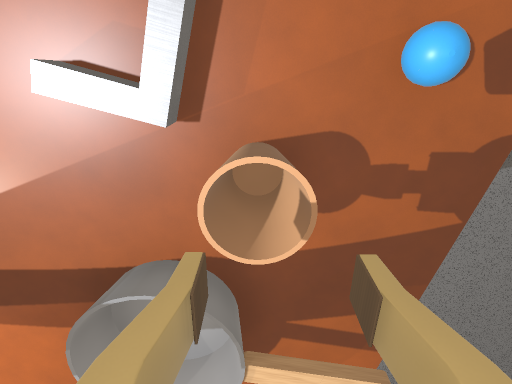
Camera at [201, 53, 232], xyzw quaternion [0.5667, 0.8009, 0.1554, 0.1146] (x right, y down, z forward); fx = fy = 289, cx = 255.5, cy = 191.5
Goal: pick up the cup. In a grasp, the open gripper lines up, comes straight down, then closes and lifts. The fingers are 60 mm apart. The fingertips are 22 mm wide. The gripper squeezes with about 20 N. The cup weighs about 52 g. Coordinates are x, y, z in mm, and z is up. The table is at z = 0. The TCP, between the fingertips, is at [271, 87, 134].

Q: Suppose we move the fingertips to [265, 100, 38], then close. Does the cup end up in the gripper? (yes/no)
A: yes
